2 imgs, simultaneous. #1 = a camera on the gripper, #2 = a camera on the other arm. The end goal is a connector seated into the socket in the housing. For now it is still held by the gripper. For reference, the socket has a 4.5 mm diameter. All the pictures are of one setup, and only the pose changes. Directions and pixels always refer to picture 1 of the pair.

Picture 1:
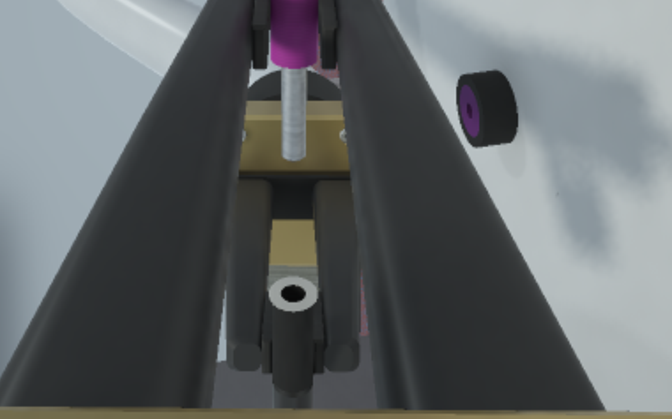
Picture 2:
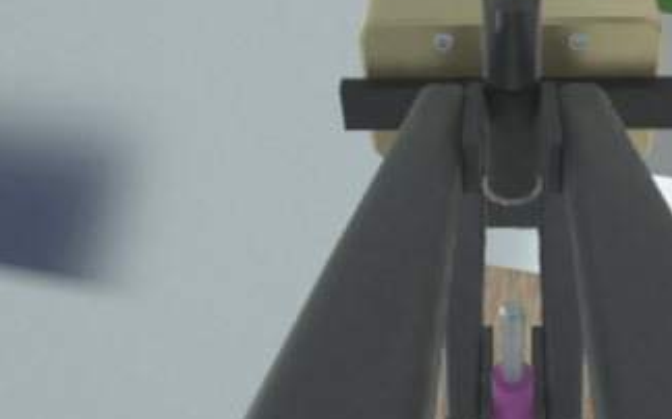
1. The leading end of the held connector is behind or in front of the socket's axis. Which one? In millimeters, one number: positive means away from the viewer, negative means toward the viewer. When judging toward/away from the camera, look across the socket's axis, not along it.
0.0
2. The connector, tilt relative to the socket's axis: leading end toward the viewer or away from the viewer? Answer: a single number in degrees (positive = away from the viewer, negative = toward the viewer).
0.0

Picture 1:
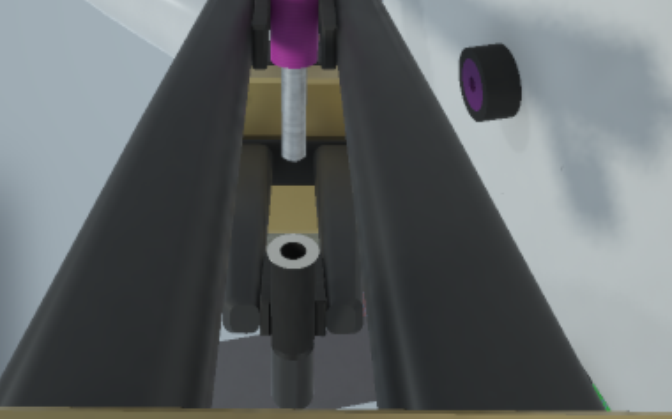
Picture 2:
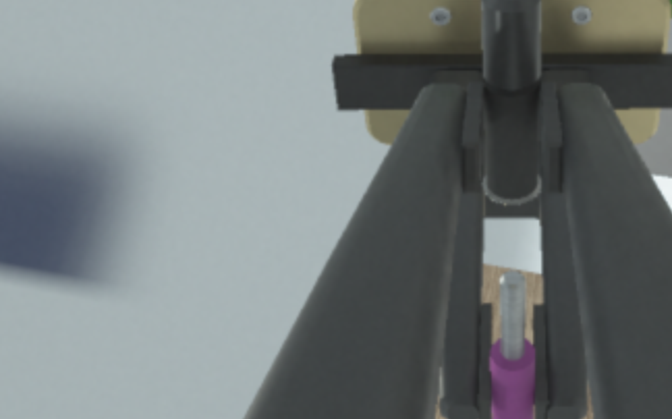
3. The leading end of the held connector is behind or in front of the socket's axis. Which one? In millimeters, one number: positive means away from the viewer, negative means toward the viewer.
4.2
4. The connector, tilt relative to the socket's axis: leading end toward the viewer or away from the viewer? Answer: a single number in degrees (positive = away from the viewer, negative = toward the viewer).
-1.1
